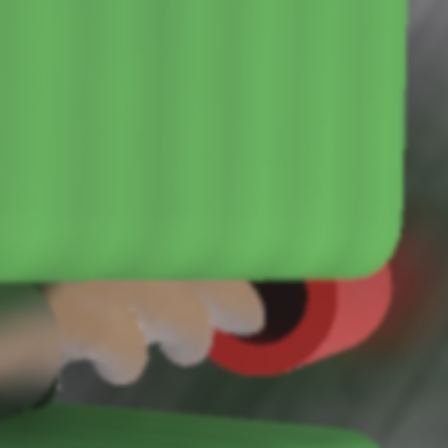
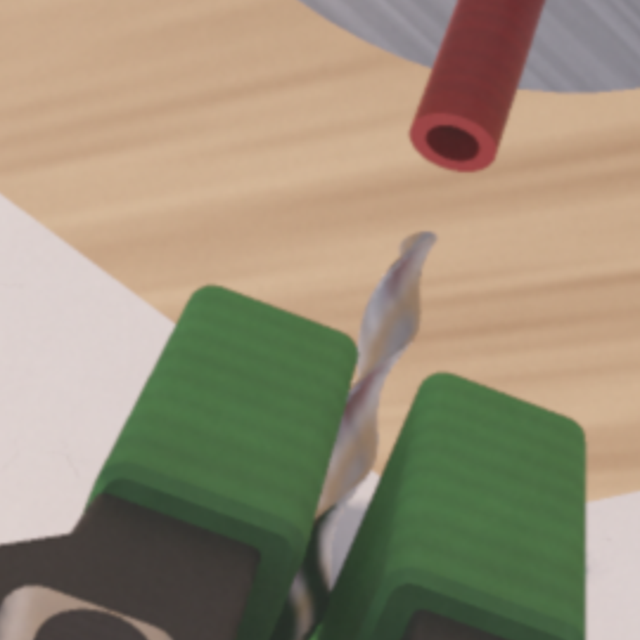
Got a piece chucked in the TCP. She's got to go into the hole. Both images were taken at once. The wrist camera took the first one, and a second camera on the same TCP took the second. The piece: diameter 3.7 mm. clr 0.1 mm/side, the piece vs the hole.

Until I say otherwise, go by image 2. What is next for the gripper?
It's lined up and straight, so push it straight in.
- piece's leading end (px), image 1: (217, 304)
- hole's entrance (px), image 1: (259, 296)
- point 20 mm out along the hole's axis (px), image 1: (144, 316)
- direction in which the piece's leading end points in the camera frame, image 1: [0.01, -0.01, 1.00]
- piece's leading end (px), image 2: (418, 242)
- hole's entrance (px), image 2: (452, 143)
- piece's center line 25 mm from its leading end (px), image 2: (292, 607)
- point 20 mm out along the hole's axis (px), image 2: (366, 395)
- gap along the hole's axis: 8 mm
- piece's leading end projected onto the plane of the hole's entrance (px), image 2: (452, 143)
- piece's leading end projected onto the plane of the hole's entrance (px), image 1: (259, 297)
